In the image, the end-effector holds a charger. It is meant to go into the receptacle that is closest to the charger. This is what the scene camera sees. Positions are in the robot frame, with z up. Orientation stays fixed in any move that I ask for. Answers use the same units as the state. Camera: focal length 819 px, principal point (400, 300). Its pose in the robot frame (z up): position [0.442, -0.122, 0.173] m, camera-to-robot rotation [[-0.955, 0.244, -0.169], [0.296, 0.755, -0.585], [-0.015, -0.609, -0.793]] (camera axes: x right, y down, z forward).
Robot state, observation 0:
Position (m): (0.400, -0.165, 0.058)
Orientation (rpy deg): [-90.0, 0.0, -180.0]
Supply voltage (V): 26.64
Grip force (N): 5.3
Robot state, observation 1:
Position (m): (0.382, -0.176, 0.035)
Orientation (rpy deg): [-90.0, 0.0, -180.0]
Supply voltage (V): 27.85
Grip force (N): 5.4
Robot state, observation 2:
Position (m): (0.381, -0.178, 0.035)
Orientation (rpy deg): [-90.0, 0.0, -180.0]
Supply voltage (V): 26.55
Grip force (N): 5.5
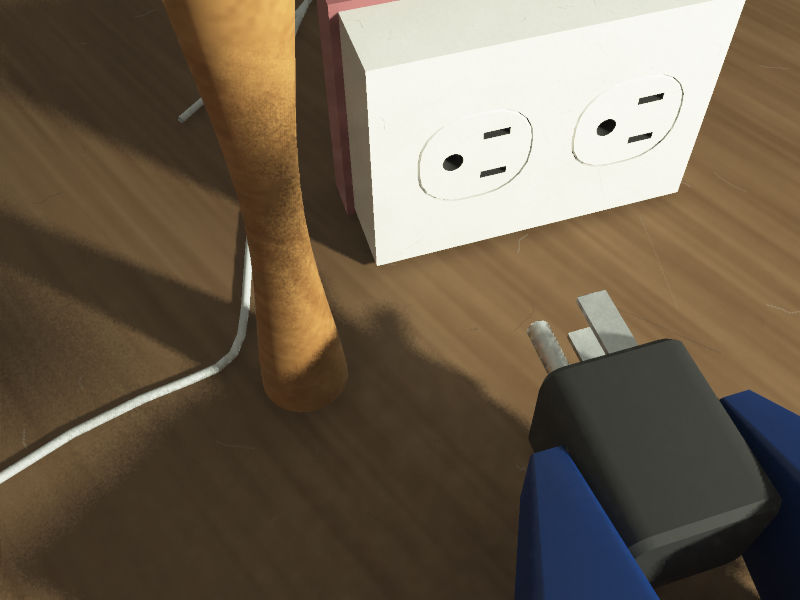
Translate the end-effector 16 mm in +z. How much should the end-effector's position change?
(0.000, 0.000, 0.016)
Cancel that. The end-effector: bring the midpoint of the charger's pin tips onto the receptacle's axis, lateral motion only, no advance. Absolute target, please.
(0.381, -0.178, 0.035)
